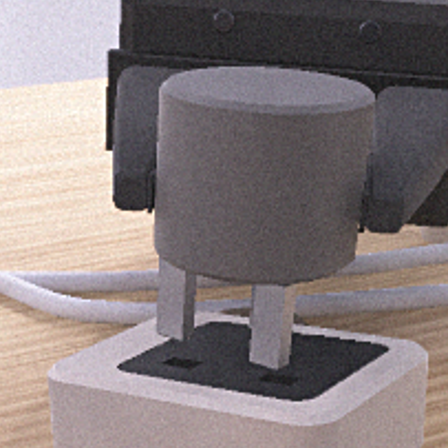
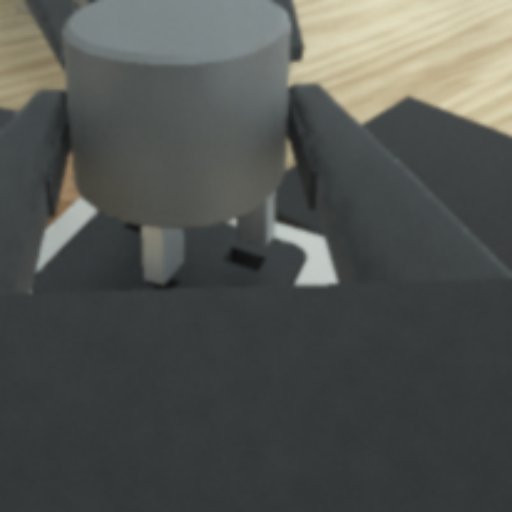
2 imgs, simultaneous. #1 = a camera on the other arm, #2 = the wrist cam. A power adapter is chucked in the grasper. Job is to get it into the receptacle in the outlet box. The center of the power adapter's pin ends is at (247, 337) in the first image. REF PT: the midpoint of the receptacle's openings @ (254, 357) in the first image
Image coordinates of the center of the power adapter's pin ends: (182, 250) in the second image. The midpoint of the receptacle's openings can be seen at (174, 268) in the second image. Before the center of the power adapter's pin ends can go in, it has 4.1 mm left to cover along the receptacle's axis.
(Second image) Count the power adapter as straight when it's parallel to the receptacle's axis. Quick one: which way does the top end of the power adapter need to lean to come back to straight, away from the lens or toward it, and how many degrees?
Toward the lens, 2.6°

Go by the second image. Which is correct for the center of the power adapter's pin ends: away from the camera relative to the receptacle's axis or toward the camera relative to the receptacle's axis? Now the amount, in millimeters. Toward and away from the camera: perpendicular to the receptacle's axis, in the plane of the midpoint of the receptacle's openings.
0.2 mm away

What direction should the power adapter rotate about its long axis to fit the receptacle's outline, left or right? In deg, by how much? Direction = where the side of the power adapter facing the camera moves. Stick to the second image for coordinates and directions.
2.7° right

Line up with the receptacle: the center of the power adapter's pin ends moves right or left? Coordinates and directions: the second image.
left

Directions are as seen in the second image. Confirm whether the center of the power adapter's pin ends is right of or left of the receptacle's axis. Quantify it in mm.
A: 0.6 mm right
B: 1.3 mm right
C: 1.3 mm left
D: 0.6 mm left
B

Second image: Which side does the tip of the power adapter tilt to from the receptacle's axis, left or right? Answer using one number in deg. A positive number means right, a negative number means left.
+5.7

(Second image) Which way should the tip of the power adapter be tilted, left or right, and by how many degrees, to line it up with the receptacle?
Left, 5.7 degrees
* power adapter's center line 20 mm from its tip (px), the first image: (255, 236)
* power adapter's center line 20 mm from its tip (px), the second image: (180, 157)
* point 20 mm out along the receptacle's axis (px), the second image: (182, 179)
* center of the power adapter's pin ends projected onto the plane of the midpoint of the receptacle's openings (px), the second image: (181, 268)
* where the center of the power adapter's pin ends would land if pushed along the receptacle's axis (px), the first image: (247, 357)

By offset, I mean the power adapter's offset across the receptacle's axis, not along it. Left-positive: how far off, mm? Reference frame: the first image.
1.3 mm
